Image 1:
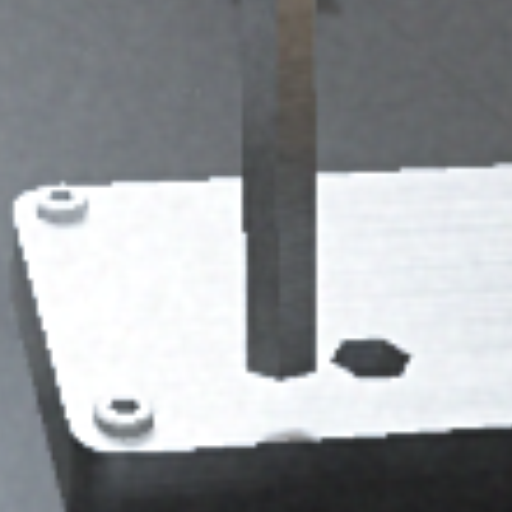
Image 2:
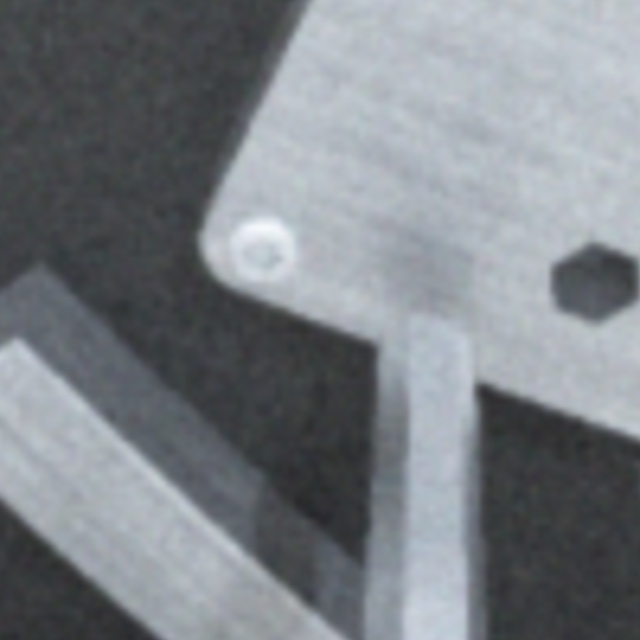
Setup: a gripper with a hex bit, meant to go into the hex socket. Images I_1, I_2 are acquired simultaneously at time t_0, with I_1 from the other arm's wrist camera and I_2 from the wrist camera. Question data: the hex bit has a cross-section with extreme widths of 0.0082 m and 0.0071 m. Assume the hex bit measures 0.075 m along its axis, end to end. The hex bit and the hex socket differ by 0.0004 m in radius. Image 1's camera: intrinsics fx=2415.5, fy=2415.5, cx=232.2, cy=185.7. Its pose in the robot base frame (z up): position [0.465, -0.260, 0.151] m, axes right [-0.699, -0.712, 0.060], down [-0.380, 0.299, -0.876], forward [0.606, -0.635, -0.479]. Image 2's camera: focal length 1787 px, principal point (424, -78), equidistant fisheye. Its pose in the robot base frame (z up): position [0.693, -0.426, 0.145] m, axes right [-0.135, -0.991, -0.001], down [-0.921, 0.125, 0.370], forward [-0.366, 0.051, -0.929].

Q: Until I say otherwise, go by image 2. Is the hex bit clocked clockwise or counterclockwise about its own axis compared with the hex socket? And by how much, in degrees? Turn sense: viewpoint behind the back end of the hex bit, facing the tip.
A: counterclockwise, 14°

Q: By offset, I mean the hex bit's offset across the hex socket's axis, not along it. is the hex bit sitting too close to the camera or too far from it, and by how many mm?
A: too far from the camera, 2 mm

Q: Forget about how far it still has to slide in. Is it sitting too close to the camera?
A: No

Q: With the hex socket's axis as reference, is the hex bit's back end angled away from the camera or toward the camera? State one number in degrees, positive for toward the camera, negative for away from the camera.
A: 7

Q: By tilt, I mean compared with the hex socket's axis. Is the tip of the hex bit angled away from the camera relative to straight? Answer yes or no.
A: yes

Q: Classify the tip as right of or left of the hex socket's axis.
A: left
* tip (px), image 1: (281, 366)
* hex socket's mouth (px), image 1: (371, 358)
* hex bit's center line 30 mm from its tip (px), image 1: (279, 89)
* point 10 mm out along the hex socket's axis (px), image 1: (379, 278)
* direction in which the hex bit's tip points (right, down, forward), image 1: [0.02, 0.92, 0.39]
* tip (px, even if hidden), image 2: (426, 350)
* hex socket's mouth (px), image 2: (595, 283)
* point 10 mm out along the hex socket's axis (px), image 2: (605, 348)
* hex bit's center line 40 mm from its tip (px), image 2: (425, 627)
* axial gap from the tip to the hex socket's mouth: 0.6 cm
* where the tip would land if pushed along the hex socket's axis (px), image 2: (426, 312)
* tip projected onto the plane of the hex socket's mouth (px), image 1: (277, 413)
